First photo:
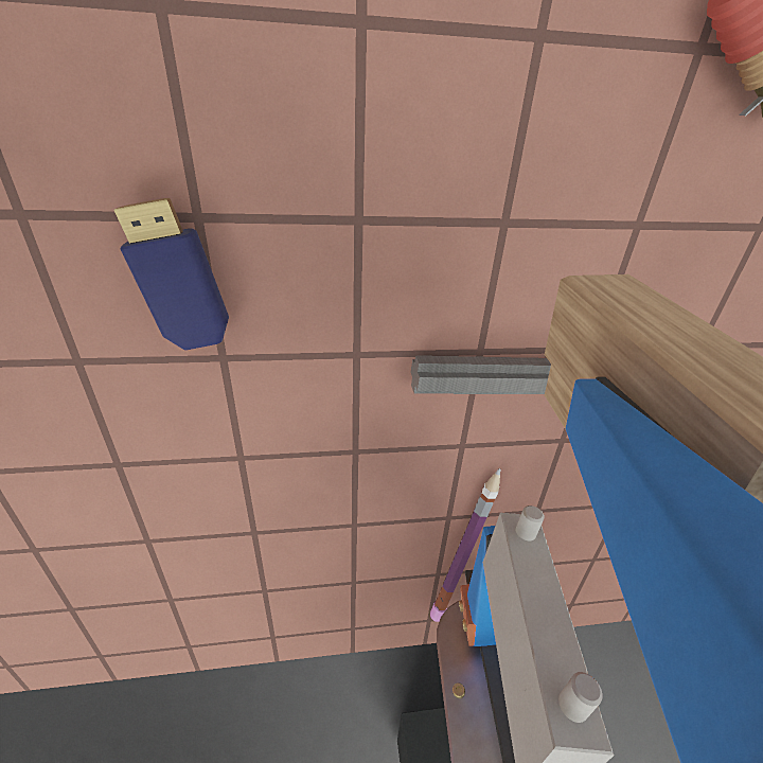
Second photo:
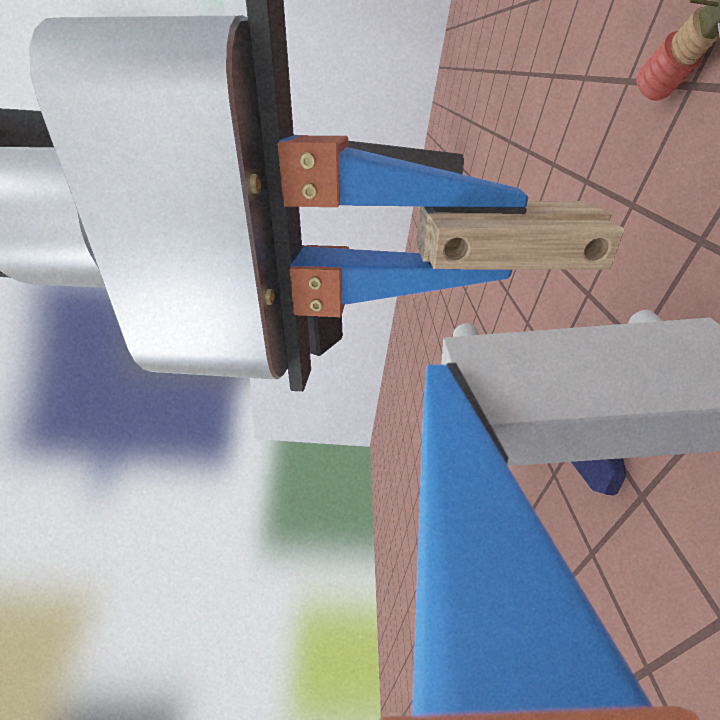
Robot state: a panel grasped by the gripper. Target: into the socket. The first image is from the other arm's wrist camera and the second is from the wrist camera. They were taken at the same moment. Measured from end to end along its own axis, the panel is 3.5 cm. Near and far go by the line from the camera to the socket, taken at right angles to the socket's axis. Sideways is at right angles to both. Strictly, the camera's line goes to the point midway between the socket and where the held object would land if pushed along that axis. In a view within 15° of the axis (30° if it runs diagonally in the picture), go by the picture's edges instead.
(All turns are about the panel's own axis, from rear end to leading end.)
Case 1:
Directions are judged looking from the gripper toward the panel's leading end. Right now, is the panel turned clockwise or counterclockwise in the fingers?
Counterclockwise
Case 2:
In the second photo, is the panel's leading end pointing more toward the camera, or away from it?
Away
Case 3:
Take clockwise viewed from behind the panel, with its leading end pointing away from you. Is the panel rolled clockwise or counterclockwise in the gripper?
Counterclockwise
